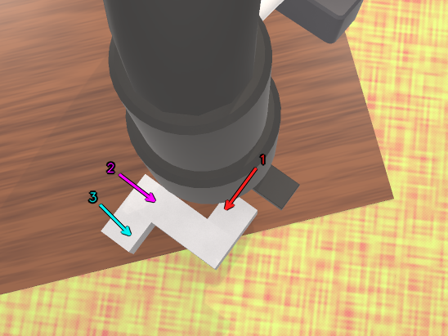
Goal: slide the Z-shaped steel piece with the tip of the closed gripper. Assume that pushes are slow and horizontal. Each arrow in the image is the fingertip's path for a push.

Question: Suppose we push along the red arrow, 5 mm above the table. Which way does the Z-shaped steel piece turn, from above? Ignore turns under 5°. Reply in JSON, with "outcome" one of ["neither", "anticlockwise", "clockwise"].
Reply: {"outcome": "clockwise"}

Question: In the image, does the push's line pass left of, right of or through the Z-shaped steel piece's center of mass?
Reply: Right of it

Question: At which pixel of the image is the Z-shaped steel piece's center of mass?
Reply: (180, 222)

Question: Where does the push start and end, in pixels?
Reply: From (255, 168) to (226, 208)
